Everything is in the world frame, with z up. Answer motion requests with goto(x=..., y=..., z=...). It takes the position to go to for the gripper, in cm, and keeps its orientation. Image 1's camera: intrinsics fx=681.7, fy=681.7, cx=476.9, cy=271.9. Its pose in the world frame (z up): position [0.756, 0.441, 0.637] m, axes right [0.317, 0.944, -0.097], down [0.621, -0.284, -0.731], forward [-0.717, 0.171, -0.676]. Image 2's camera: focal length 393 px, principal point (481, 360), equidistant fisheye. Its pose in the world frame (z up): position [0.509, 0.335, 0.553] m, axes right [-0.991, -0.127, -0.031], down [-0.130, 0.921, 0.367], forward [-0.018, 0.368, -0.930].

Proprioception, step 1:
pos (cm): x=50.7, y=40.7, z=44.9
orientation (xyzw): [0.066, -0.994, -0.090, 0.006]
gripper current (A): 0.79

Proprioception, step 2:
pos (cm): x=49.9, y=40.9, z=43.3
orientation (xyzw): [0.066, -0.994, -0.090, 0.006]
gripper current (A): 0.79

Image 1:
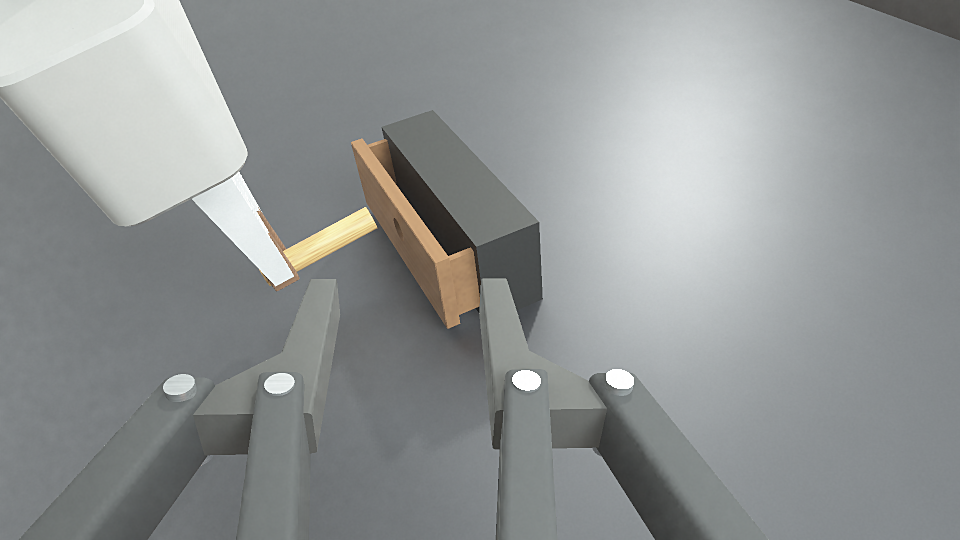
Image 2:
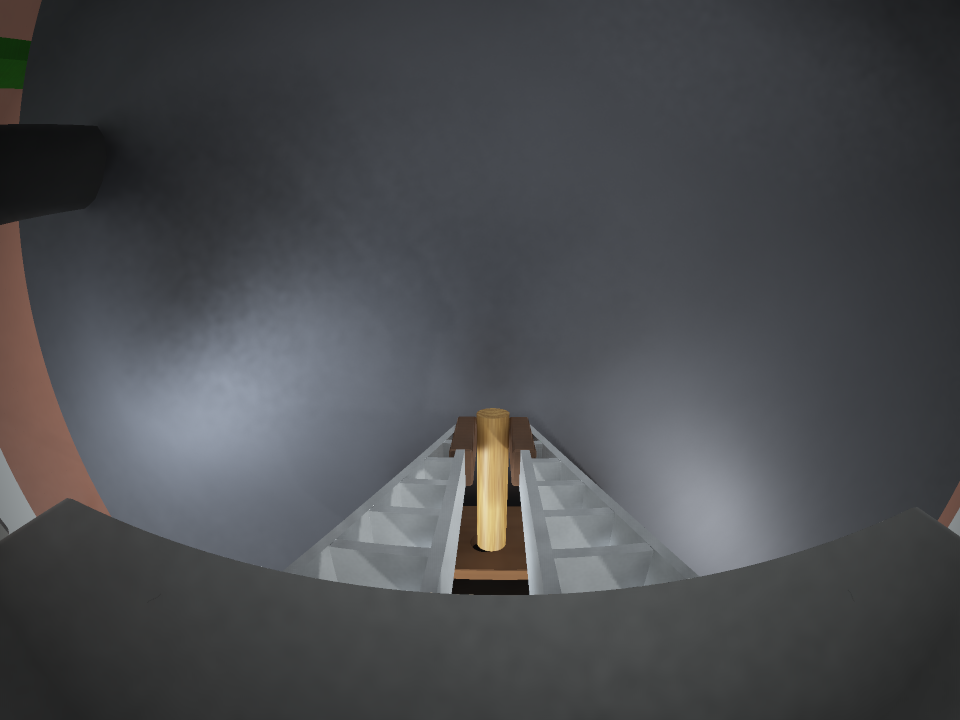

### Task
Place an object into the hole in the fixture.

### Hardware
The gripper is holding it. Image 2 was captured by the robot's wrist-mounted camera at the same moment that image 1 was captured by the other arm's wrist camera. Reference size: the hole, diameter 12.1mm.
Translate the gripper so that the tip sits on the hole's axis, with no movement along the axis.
goto(x=50.2, y=40.9, z=42.3)

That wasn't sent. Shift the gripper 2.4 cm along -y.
goto(x=49.9, y=38.5, z=43.3)

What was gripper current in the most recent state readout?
0.79 A
